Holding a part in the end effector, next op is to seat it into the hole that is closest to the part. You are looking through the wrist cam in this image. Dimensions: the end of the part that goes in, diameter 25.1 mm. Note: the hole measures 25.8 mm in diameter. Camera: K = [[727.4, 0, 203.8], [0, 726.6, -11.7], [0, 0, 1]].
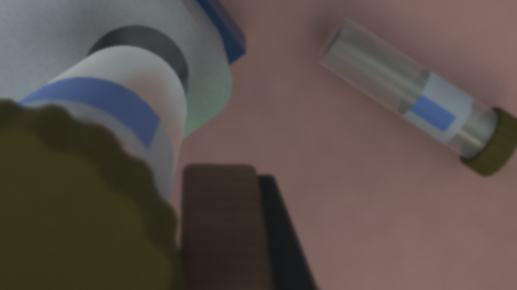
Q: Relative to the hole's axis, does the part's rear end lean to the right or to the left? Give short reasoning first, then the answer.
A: Leading end at (124, 107)
50 mm back along its center line: (77, 176)
If it were straight, that would be at (89, 197)
The difference has a component of 11.3 px to the left
At about 7.6 px/mm, that's 11.3 / 7.6 = 1.5 mm
Its rear end leans asin(1.5 / 50) = 2° that way, so its leading end points to the right
So: left
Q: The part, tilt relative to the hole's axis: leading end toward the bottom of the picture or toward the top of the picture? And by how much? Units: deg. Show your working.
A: Leading end at (124, 107)
50 mm back along its center line: (77, 176)
If it were straight, that would be at (89, 197)
The difference has a component of 21.3 px toward the top of the picture
At about 7.39 px/mm, that's 21.3 / 7.39 = 2.9 mm
Its rear end leans asin(2.9 / 50) = 3° that way, so its leading end points toward the bottom of the picture
So: 3 deg down
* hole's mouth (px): (135, 78)
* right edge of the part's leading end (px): (180, 107)
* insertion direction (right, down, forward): [-0.02, -0.08, 1.00]
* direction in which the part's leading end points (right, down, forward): [0.01, -0.02, 1.00]
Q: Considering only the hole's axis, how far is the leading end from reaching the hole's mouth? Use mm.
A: Hard to tell when looking along the axis: roughly 17 to 36 mm. A side view would help.
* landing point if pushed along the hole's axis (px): (135, 79)
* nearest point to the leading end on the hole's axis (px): (124, 106)
